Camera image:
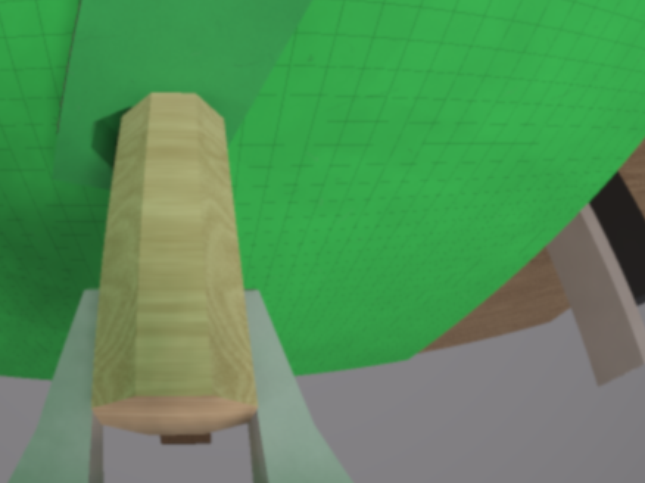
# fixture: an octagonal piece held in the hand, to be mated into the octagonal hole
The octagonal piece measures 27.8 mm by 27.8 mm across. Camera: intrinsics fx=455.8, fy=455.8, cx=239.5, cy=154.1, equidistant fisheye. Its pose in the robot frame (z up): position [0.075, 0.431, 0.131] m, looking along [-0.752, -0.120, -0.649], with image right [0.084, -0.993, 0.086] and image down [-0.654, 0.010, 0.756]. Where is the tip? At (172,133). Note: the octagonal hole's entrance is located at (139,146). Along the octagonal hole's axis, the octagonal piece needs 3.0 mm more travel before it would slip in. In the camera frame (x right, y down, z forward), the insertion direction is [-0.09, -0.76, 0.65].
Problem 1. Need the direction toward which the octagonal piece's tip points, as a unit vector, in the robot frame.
[-0.12, 0.00, -0.99]
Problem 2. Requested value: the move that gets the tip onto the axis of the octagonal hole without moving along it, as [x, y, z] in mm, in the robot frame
[-8.3, 10.2, 0.0]
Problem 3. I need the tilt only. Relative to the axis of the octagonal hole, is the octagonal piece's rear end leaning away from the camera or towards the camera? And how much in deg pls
towards, 6.7°
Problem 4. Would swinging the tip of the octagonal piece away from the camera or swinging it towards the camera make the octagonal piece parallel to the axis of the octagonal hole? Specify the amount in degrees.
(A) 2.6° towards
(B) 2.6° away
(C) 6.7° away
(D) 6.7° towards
D
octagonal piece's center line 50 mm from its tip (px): (171,290)
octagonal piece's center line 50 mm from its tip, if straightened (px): (172,303)
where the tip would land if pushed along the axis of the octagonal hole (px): (172,126)
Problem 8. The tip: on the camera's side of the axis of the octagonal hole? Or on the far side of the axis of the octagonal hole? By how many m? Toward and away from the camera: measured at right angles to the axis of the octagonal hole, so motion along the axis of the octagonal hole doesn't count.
camera's side, 0.0092 m
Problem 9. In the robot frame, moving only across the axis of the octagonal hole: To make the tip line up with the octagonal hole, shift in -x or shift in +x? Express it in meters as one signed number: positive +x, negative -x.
-0.0083
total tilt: 6.7°
